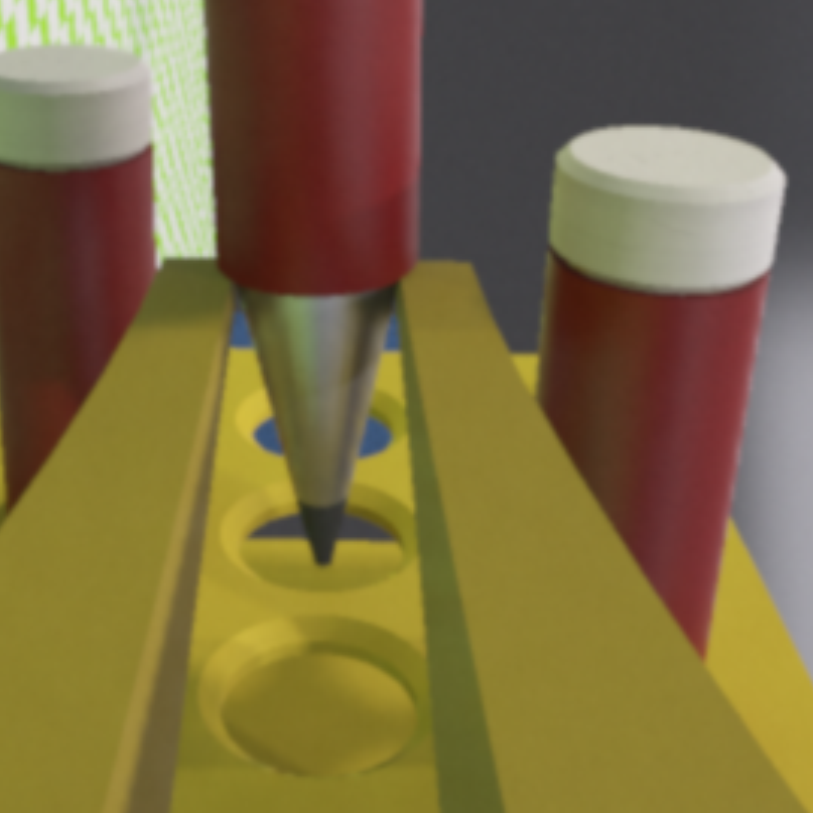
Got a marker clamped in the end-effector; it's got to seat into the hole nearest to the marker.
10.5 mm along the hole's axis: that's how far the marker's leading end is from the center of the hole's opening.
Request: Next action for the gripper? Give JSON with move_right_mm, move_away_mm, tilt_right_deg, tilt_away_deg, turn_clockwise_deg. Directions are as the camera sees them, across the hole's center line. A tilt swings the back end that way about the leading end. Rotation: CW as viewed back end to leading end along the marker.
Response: {"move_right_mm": 0.0, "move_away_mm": -5.9, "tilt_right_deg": 2, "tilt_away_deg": 0, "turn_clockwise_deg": 0}
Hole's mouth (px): x=319, y=689
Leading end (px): x=323, y=561
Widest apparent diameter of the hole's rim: 200 px
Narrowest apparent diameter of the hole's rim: 134 px
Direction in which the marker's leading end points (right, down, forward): [0.02, 0.92, 0.39]
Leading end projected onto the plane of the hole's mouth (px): x=320, y=649
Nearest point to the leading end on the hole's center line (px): x=321, y=598
